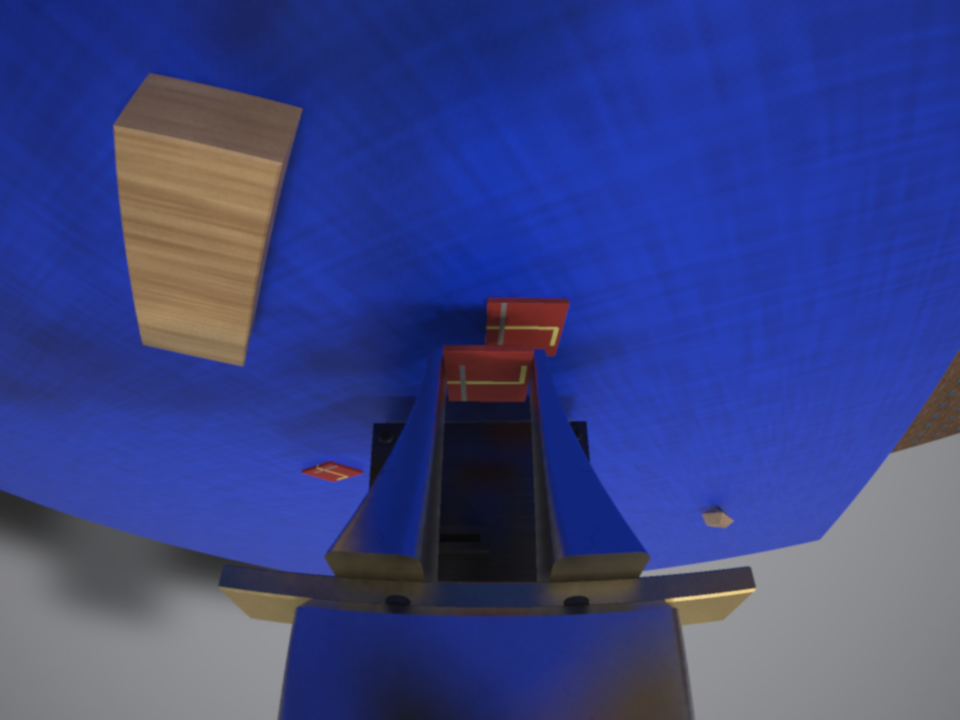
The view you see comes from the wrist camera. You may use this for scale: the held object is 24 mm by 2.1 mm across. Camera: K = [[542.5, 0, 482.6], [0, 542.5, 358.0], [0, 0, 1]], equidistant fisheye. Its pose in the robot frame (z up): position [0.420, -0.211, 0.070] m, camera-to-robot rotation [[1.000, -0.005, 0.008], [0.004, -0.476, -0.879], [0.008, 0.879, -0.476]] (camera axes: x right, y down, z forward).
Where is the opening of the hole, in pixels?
(443, 537)

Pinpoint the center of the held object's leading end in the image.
(487, 398)

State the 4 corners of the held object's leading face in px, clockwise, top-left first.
(449, 395), (524, 395), (524, 401), (449, 401)

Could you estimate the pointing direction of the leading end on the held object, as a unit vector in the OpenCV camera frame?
[-0.01, 0.48, 0.88]

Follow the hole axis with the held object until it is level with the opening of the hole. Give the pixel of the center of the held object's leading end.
(487, 428)

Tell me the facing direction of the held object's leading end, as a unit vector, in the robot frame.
[0.00, -1.00, 0.00]

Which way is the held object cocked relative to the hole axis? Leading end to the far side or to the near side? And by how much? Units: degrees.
0°

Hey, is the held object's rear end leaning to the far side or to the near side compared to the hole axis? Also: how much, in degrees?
0°

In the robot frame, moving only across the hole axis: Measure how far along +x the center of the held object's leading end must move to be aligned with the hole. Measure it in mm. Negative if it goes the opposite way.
-15.0

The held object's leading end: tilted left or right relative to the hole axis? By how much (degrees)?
left, 1°

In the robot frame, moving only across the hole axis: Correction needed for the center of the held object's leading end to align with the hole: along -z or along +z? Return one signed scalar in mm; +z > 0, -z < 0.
+39.8

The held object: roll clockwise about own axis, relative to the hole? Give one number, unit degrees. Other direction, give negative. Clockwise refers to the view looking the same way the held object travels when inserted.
+1

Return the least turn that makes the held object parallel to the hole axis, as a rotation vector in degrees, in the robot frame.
[0, 0, 1]

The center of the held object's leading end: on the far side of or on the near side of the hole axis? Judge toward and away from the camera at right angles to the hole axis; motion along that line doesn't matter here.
far side

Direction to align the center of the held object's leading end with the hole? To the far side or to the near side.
near side
